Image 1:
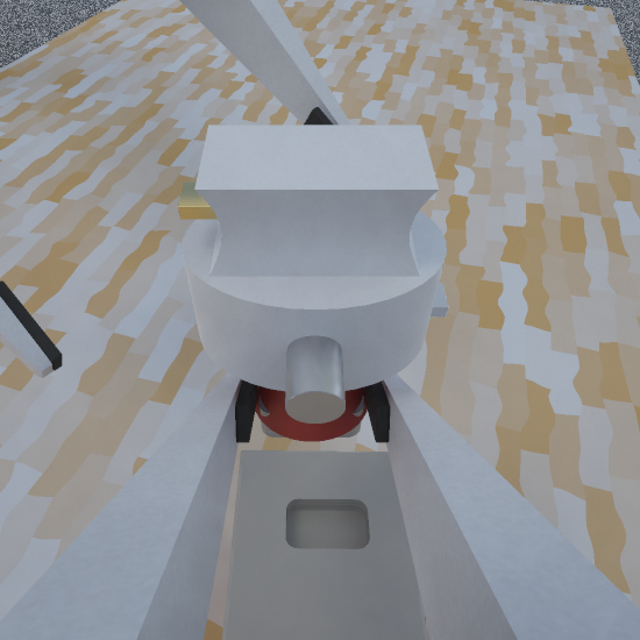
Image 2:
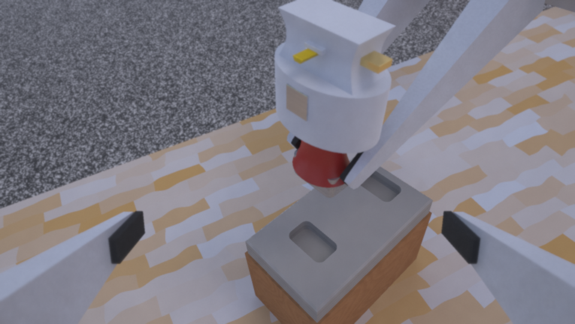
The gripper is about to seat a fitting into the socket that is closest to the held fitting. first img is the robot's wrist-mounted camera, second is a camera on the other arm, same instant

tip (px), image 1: [310, 414]
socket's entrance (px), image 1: [327, 523]
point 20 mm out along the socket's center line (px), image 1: [330, 484]
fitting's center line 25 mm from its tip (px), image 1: [312, 336]
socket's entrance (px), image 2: [312, 241]
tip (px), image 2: [321, 178]
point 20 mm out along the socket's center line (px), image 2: [312, 215]
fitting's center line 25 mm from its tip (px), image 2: [325, 124]
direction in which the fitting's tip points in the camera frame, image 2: [0.00, 0.72, 0.70]
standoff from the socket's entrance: 48 mm
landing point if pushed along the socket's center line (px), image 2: [320, 248]
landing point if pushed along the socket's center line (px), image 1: [307, 522]
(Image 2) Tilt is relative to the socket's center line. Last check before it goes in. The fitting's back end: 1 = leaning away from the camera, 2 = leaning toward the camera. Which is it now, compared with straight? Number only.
1
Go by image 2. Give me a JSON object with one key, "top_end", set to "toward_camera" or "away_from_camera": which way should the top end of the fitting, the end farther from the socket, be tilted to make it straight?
{"top_end": "toward_camera"}
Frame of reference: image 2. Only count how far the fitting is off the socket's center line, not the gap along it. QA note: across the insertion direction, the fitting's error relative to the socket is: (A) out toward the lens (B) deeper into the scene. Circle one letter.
A
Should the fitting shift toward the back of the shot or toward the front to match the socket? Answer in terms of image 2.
Toward the back
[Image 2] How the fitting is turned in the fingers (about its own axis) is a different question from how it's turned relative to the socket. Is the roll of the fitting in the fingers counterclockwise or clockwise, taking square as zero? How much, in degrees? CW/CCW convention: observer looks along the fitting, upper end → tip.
0 deg
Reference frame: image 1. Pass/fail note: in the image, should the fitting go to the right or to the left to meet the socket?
To the right
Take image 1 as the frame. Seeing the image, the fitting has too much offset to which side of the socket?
The left
